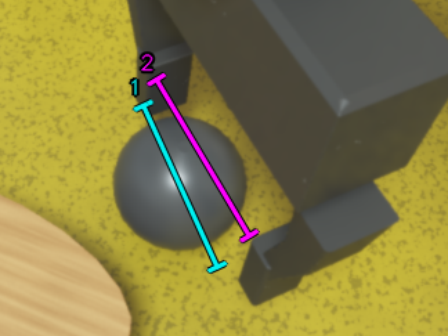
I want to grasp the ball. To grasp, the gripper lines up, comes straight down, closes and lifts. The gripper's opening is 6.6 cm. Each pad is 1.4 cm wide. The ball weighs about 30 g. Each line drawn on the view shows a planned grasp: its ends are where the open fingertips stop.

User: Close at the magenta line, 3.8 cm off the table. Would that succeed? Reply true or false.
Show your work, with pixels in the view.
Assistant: Open fingertips: [156, 79] and [249, 235]
Way in: clear.
The fingers overlap it by 0.8 cm from their tips.
They meet a corner or a slope.
That's too steep for friction to hold.
Answer: false
